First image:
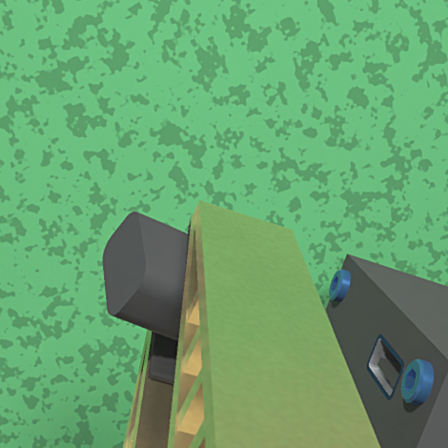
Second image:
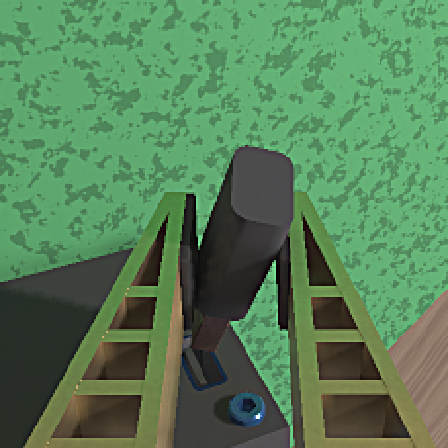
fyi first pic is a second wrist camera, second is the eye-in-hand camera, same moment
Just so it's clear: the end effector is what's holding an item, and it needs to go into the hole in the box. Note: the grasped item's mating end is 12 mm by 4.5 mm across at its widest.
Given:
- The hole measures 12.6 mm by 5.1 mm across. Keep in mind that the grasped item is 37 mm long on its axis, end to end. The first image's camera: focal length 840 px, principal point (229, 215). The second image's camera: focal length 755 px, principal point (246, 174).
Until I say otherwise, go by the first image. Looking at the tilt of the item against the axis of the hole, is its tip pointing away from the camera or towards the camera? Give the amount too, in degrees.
21° away
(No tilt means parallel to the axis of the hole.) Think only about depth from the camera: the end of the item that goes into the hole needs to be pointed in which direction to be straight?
Toward the camera
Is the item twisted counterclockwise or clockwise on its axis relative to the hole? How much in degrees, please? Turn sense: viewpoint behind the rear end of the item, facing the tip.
23° clockwise
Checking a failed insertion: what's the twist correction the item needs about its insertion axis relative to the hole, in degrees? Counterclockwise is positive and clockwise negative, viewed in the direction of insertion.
23°
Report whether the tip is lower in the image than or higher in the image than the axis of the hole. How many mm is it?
1 mm higher
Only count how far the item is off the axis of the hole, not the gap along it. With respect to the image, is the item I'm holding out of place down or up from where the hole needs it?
up
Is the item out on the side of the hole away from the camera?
No
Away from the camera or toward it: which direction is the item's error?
Toward the camera.
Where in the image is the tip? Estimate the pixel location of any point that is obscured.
(326, 344)
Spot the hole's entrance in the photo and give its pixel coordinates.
(384, 365)
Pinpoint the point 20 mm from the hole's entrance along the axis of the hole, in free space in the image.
(265, 329)
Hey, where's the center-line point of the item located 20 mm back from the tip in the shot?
(223, 302)
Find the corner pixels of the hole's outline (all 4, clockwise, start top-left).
(379, 337), (402, 366), (390, 397), (368, 365)
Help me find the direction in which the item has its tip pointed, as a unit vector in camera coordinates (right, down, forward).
[0.79, 0.37, 0.50]
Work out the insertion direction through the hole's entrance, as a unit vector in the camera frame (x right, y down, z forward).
[0.94, 0.30, 0.16]
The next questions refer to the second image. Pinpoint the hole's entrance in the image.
(199, 360)
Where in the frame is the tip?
(205, 321)
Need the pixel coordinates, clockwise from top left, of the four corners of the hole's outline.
(175, 342), (200, 334), (224, 380), (197, 389)
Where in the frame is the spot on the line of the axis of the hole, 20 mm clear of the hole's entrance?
(193, 276)
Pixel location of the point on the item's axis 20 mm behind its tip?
(233, 253)
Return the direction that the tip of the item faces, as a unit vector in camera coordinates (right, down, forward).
[-0.26, 0.67, 0.70]
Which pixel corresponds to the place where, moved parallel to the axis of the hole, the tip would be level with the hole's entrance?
(207, 364)
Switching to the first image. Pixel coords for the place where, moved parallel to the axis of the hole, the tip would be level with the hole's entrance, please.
(389, 363)
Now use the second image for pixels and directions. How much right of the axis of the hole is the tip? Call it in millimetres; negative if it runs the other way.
1
